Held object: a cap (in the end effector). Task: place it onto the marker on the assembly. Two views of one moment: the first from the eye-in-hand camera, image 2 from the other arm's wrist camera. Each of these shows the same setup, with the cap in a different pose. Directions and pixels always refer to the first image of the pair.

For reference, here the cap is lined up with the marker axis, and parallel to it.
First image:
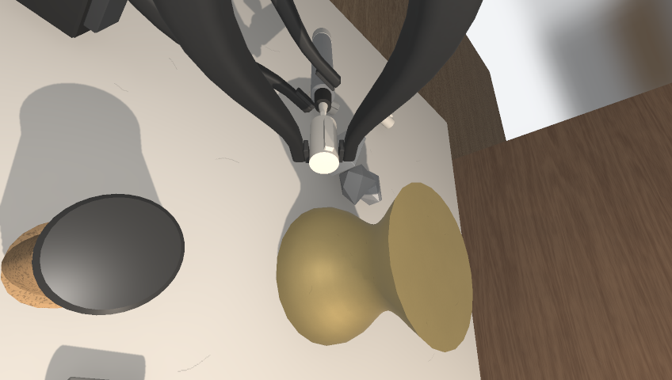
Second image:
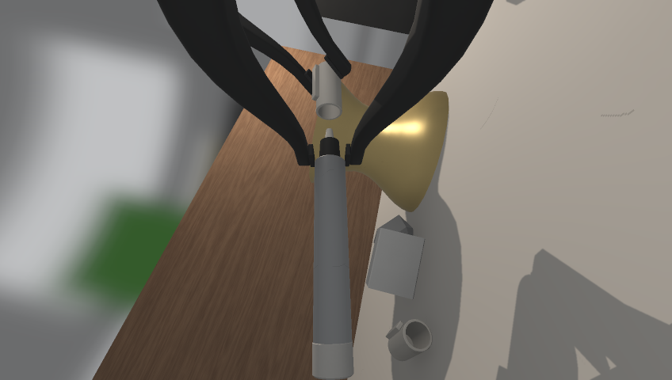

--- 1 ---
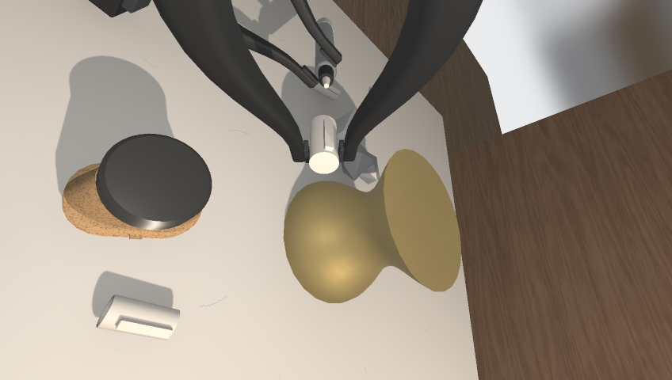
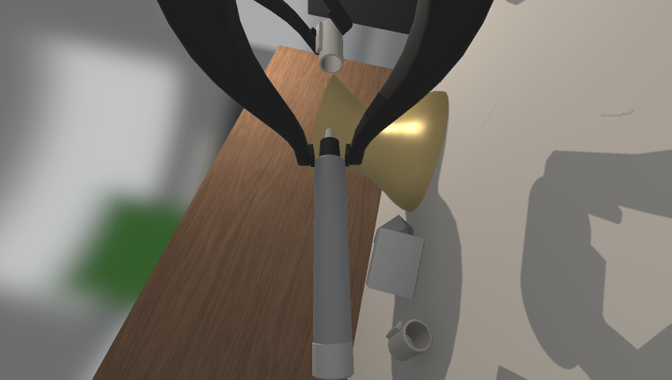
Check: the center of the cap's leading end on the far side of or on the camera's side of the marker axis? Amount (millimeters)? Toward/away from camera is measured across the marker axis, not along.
0 mm
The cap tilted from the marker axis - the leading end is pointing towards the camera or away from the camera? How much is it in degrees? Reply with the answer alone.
1° towards

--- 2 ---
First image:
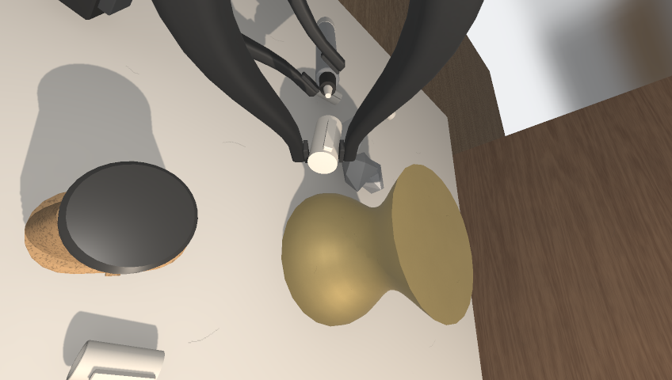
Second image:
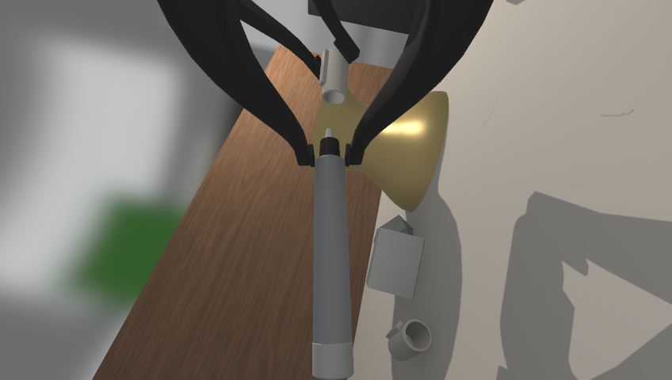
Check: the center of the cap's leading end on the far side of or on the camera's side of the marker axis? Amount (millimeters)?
4 mm to the far side
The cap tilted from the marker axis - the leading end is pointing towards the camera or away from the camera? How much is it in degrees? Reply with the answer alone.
1° away

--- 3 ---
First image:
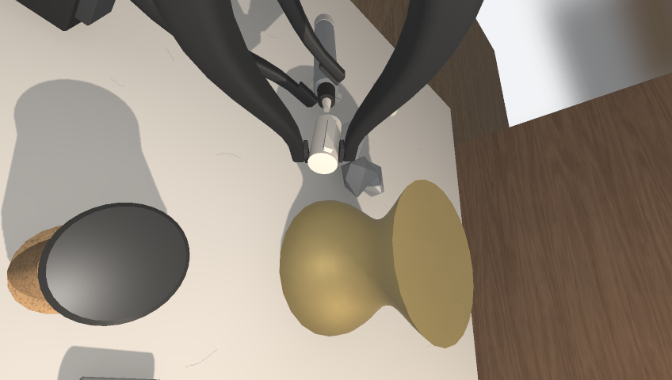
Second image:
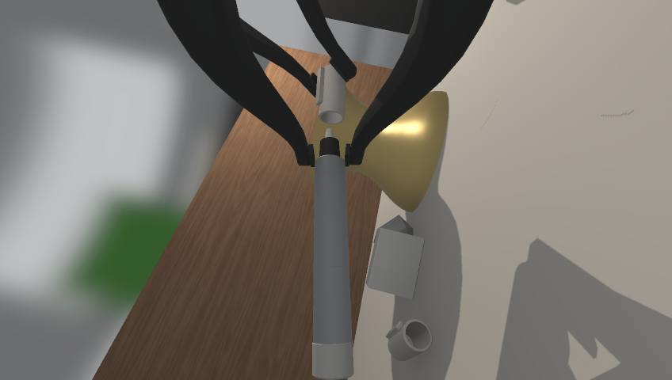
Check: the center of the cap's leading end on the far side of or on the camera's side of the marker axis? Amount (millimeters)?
3 mm to the far side
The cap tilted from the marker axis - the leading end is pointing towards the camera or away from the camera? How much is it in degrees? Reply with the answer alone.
2° away
